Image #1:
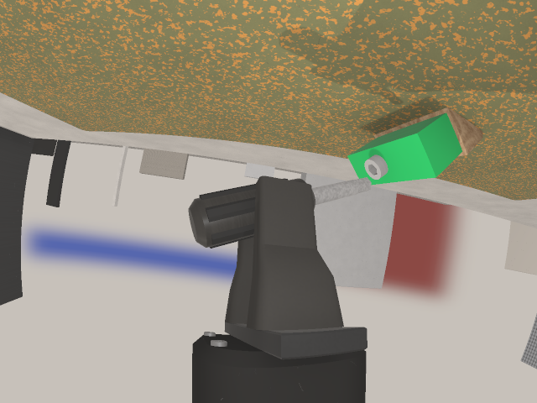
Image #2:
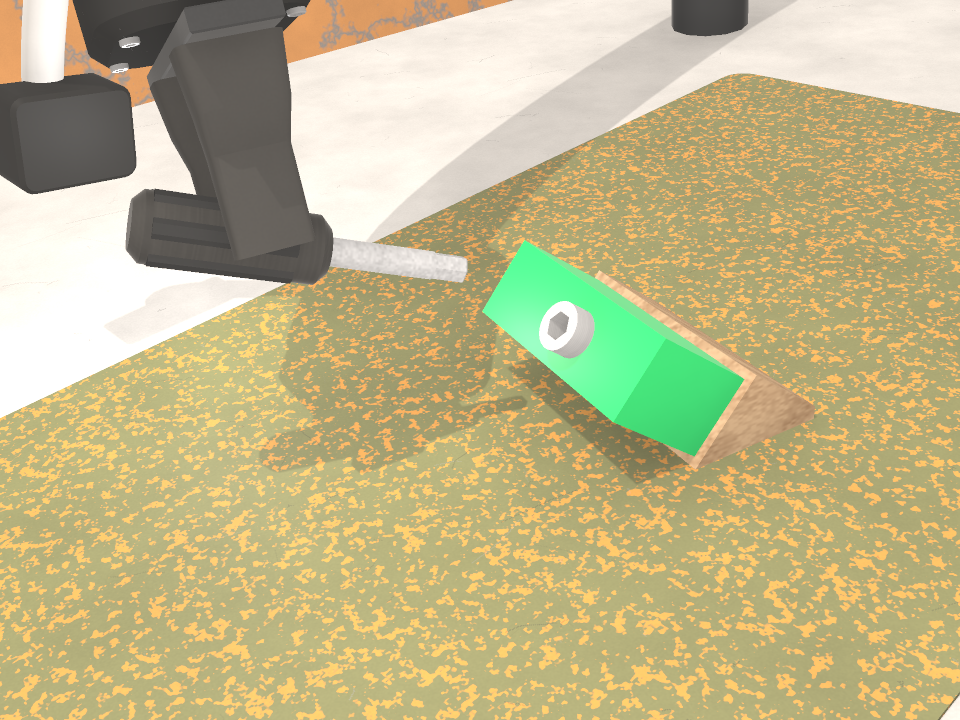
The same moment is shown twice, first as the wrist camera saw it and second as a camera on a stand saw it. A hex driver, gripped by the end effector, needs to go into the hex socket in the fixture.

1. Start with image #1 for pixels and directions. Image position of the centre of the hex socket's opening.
(372, 169)
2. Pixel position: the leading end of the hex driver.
(366, 184)
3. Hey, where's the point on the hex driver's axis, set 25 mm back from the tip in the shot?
(333, 192)
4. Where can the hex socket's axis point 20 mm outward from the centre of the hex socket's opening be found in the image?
(351, 184)
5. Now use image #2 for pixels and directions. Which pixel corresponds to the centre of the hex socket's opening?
(558, 325)
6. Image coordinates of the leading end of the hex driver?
(463, 269)
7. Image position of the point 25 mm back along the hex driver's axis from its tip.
(382, 258)
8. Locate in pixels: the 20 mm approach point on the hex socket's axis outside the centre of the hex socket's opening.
(509, 302)
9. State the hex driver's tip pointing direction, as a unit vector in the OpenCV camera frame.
[0.92, 0.10, 0.38]
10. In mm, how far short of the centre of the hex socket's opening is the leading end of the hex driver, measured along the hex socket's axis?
24.0 mm
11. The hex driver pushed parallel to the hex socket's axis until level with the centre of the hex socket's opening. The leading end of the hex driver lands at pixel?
(520, 297)
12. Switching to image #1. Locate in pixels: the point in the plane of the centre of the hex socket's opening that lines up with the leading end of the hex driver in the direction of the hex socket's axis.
(393, 165)
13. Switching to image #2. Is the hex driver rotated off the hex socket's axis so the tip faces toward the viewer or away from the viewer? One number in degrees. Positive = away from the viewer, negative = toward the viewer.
-13
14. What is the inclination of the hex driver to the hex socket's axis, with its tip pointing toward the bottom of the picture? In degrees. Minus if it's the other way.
-17
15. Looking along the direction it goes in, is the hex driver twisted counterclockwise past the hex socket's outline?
Yes.
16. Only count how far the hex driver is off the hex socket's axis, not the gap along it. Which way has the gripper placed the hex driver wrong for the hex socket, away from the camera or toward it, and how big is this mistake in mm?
Away from the camera, 21.4 mm.
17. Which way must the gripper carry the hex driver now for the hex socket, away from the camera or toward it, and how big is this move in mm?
Toward the camera, 21.4 mm.
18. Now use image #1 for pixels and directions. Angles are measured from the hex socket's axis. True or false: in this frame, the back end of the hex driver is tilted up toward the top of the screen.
True
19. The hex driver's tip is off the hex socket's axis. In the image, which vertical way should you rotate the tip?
Up
